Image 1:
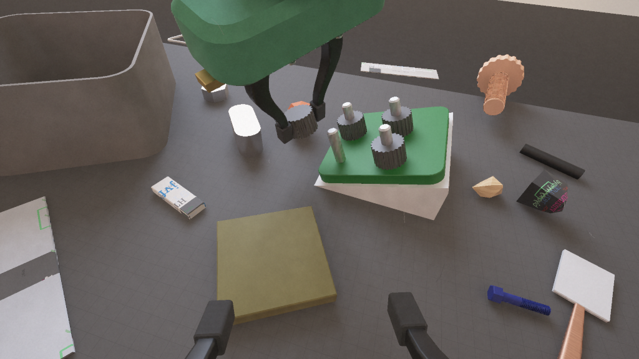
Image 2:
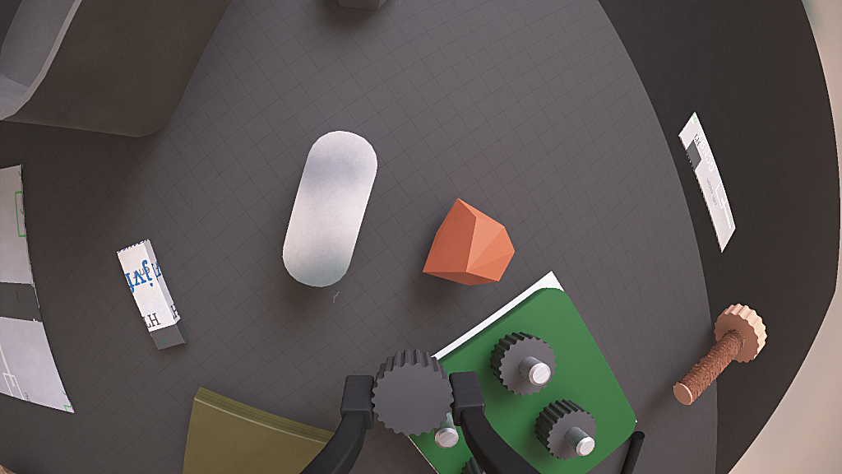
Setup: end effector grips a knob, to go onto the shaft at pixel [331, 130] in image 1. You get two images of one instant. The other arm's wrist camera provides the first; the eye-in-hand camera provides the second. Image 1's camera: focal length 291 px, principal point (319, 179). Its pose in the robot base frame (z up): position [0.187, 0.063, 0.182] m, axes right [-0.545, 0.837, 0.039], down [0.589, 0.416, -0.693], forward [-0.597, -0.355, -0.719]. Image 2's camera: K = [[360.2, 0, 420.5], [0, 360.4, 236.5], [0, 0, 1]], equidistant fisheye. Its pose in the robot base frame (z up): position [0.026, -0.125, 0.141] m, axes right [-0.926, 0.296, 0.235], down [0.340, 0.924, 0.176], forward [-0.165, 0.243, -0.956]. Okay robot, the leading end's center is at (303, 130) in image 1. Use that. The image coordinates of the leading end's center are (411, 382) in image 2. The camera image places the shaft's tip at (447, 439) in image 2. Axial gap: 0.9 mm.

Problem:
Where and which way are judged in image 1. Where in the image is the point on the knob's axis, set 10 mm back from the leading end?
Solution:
(299, 119)
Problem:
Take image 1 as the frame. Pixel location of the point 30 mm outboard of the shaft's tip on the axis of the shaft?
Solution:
(320, 95)
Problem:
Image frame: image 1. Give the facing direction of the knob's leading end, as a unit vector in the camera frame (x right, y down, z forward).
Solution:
[0.26, 0.71, 0.65]
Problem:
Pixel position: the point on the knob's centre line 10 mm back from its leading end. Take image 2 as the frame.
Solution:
(412, 393)
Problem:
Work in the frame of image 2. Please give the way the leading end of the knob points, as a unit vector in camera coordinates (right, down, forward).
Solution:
[-0.04, 0.06, 1.00]
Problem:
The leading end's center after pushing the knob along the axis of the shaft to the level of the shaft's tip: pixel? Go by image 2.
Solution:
(411, 382)
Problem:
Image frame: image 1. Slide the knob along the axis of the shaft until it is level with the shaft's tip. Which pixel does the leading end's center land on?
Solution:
(303, 131)
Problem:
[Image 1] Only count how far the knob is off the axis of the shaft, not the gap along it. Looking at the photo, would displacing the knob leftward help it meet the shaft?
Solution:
No
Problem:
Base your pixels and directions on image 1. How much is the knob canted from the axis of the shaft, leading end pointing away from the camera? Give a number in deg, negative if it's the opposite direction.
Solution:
+3
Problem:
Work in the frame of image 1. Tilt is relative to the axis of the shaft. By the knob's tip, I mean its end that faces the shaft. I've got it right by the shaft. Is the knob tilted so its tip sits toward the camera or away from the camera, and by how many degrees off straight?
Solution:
Tip away from the camera, 3°
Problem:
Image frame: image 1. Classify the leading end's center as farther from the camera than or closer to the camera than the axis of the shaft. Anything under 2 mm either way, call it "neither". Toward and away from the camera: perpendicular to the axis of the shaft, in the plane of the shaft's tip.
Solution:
farther
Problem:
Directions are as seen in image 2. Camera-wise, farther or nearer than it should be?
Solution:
Nearer
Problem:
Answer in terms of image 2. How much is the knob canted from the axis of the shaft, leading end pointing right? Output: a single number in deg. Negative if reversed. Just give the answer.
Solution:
+1
